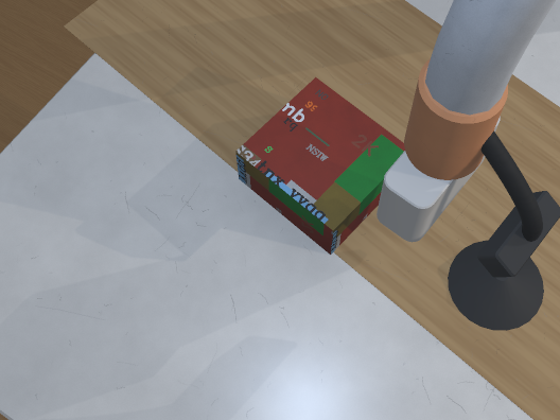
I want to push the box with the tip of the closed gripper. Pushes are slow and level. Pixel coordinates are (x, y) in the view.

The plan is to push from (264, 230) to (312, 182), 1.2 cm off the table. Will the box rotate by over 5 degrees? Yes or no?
No
